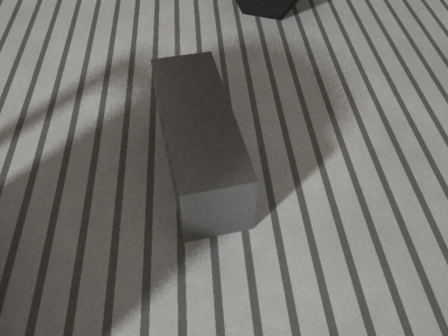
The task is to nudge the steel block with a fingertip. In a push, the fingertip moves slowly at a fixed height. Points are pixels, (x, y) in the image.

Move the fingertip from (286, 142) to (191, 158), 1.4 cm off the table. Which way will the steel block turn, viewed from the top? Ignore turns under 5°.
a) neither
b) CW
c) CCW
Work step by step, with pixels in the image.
In the image, it goes mostly left.
The center of mass is at (198, 138).
The push's line passes below the center of mass.
Pushing left, below the center of mass, turns it clockwise.
Answer: b
